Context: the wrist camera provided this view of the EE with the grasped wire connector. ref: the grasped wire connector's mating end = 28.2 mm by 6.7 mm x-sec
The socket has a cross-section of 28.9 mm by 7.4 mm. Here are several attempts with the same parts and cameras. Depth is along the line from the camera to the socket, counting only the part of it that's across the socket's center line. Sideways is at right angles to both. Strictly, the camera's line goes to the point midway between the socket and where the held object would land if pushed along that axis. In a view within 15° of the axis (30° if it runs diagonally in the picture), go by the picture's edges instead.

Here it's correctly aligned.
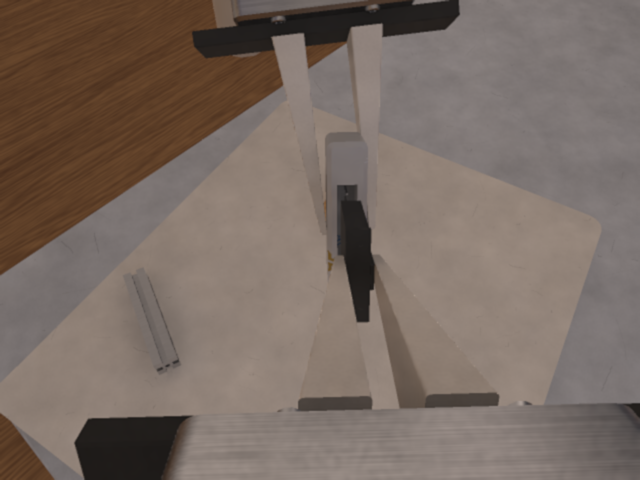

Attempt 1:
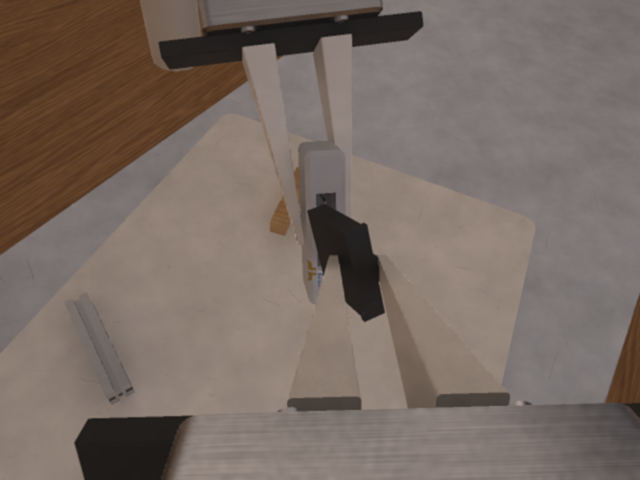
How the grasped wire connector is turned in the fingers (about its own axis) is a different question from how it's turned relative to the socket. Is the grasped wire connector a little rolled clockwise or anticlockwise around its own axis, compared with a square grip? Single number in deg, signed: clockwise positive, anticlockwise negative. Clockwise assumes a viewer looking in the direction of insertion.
-13
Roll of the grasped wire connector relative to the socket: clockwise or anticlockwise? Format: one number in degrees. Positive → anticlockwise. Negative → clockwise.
12
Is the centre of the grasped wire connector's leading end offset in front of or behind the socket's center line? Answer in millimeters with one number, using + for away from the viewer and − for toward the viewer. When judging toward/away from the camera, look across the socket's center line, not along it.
-2.5
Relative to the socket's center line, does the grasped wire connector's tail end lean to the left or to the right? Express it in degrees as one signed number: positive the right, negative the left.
14
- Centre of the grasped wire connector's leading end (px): (324, 245)
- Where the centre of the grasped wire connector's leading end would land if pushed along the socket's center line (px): (317, 228)

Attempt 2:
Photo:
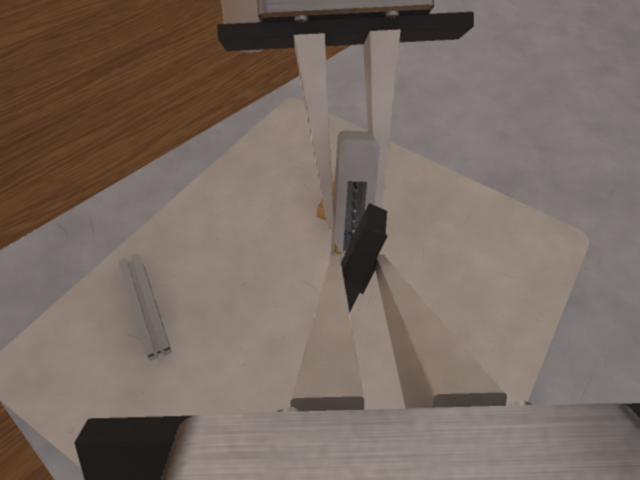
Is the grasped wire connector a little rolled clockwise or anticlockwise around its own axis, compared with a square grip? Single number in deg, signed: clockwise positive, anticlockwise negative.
24
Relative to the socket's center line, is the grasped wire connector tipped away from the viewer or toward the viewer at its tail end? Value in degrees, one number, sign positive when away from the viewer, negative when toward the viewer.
-5
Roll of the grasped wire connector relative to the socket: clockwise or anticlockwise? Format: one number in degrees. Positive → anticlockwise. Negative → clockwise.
-20
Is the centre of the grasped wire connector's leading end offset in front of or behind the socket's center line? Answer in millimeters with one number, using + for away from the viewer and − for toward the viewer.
0.1
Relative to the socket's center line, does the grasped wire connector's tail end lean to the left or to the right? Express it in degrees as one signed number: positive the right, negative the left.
-8
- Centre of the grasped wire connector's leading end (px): (360, 242)
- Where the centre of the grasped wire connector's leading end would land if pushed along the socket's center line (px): (354, 217)

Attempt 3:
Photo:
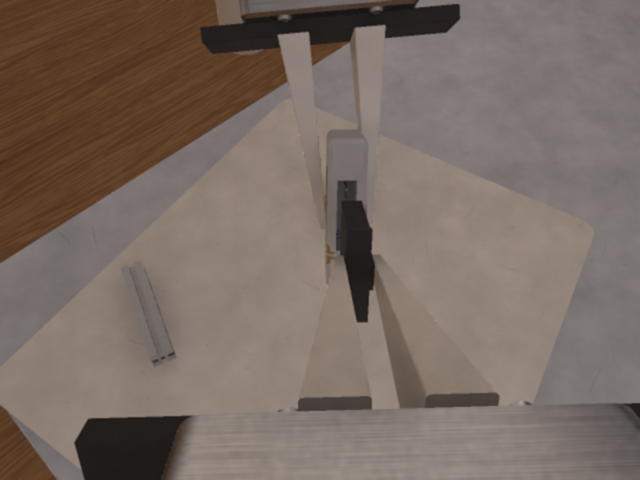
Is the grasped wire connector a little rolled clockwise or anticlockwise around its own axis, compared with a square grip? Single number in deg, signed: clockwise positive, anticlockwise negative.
2
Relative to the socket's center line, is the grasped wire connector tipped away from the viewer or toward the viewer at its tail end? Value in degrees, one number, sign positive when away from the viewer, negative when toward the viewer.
0
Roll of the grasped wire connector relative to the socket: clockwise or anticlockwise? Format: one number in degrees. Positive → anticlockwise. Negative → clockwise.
0
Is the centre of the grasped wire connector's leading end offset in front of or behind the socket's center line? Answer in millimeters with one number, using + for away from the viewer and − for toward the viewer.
0.0
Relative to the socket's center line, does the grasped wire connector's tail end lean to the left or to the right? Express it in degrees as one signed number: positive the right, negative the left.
0
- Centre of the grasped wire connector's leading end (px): (350, 239)
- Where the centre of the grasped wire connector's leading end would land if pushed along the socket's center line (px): (345, 216)

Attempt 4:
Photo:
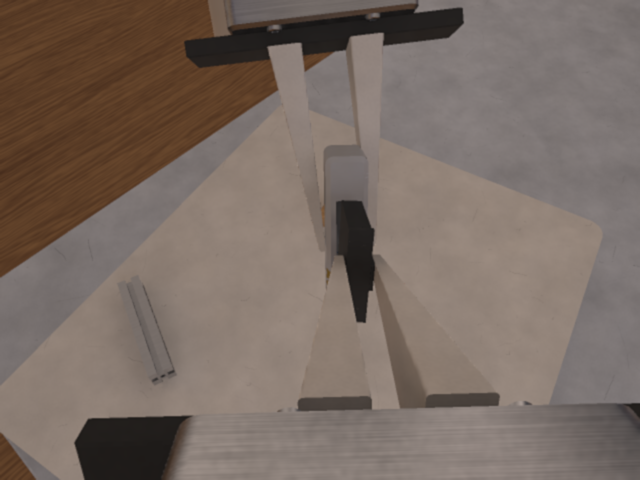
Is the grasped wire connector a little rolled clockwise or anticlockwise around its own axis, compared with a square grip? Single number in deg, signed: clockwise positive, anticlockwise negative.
4
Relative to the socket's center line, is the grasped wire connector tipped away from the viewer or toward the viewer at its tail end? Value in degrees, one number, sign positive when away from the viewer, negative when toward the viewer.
0
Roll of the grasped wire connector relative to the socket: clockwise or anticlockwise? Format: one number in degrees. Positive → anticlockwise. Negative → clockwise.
-4
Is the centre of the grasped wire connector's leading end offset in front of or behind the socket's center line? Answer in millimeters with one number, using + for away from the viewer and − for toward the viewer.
-3.0
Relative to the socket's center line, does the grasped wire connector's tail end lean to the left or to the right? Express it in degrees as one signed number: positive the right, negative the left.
1
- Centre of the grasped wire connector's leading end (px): (348, 239)
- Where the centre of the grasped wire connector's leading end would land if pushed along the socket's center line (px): (347, 231)
